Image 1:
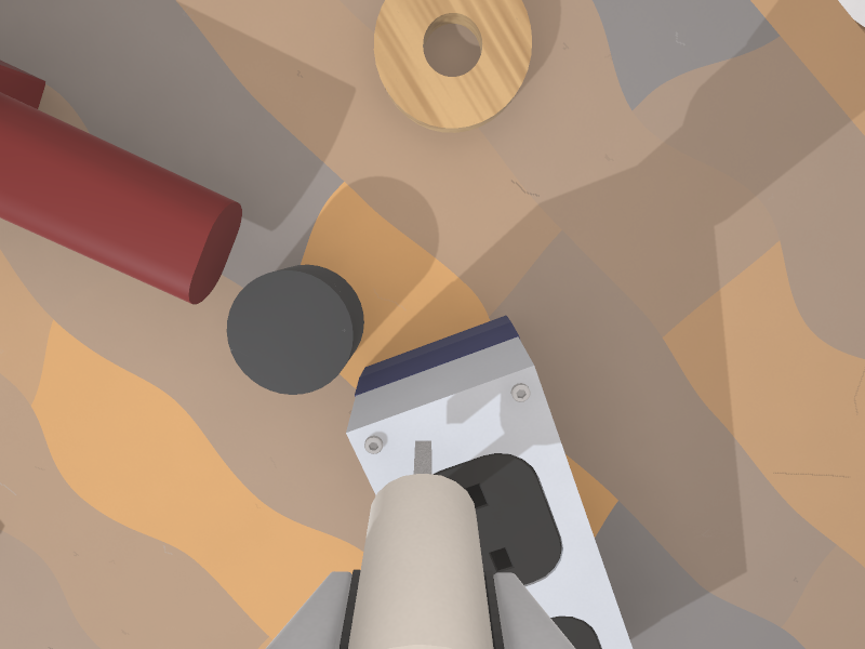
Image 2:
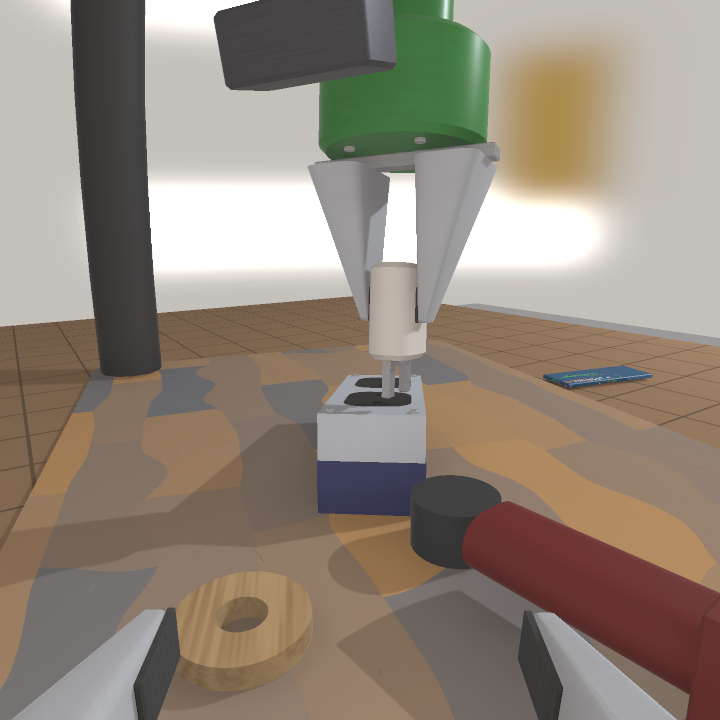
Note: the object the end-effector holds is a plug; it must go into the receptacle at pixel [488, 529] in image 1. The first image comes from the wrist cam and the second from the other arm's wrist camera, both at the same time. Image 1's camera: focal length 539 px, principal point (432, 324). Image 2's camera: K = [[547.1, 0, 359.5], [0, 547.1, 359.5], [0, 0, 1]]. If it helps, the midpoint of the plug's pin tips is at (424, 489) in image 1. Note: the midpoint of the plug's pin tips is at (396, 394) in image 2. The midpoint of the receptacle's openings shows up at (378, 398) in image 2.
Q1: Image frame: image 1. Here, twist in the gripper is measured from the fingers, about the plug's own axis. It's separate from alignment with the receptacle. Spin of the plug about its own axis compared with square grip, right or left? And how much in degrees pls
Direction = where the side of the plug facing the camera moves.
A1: left, 2 degrees
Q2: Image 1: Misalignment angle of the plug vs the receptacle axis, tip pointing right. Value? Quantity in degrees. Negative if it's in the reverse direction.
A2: 1
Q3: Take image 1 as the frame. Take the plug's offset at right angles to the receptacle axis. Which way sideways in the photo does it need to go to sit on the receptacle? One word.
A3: right
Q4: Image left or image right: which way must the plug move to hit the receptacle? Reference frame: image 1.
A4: Image right
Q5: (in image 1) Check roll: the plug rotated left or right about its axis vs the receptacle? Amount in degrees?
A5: right, 20 degrees
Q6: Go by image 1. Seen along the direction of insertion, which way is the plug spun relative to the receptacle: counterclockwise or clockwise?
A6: It's spun clockwise.
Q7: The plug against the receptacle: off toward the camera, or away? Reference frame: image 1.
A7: toward the camera
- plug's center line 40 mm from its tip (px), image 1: (422, 620)
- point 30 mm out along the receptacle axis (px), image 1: (505, 618)
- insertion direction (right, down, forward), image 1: [-0.02, -0.29, 0.96]
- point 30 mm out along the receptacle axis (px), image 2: (378, 343)
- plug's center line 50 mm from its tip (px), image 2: (399, 293)
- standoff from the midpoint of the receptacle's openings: 6.4 mm
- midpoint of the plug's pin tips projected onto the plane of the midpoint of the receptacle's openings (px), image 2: (396, 406)
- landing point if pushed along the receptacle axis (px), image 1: (424, 475)
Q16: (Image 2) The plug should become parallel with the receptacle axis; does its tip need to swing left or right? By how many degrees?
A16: right, 1 degree
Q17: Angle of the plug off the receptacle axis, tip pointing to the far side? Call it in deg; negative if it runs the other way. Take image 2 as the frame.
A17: -1
